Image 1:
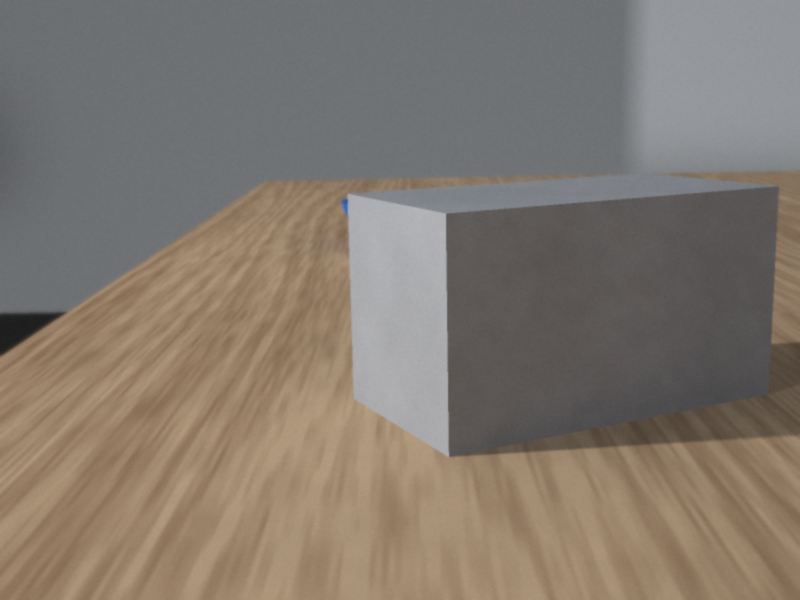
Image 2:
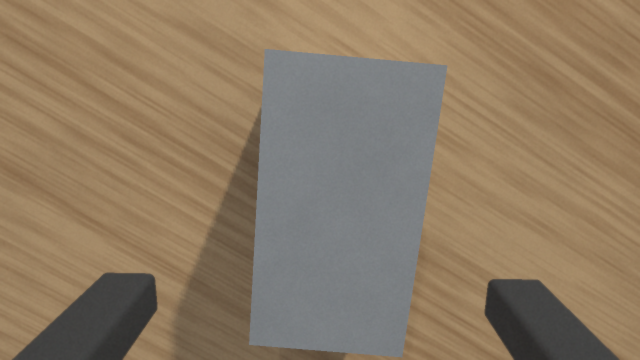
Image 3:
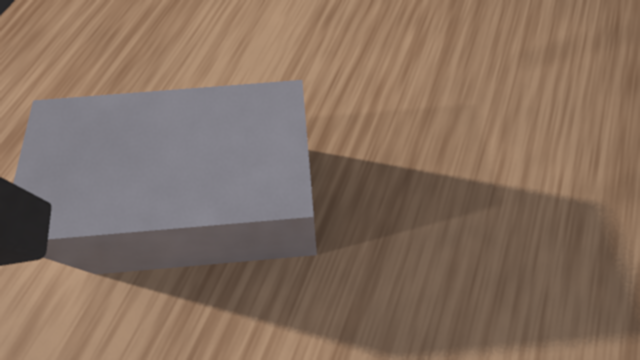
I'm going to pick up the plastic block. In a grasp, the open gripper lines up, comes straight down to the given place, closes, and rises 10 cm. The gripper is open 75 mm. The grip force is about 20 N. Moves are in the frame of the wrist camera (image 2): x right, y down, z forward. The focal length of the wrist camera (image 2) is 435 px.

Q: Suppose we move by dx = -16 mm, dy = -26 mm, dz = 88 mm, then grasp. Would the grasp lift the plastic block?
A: No

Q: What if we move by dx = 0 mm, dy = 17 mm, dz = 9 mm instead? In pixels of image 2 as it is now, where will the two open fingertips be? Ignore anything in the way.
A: [170, 352] and [471, 357]

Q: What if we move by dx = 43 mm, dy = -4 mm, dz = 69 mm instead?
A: [334, 235] and [528, 238]
